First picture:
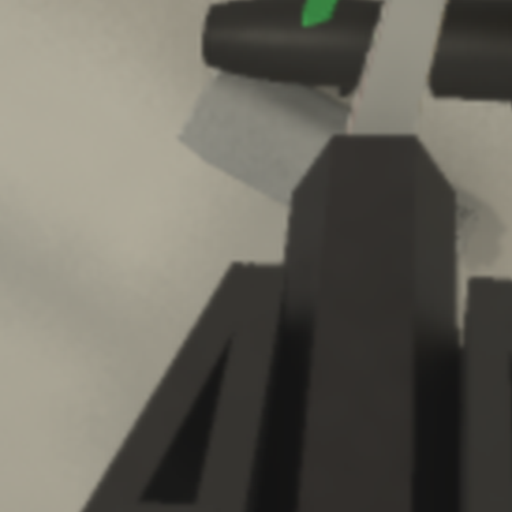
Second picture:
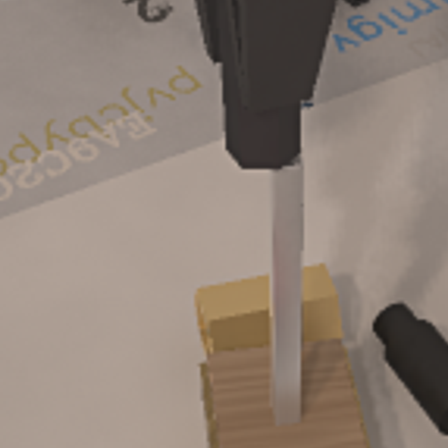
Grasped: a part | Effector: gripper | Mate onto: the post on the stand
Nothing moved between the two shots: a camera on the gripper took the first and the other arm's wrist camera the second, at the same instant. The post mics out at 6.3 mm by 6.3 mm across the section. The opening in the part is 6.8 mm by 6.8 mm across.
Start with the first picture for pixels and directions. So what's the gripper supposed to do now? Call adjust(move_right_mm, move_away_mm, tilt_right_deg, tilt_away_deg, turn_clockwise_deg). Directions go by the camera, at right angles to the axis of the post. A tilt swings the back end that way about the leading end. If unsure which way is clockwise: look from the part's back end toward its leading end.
adjust(-0.9, 4.1, -9, -1, -13)
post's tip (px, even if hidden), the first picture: (356, 215)
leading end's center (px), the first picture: (373, 189)
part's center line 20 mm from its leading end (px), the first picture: (364, 381)
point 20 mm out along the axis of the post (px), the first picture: (306, 395)
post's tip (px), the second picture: (285, 156)
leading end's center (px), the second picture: (263, 152)
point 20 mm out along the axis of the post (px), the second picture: (285, 68)
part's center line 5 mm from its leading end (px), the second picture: (262, 129)
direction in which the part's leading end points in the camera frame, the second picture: [0.00, 0.71, 0.71]
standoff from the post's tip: 1.1 mm
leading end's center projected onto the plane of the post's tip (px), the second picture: (263, 157)
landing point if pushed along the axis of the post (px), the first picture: (376, 181)

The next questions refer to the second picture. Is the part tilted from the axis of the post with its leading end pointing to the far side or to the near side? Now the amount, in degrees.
9° to the near side
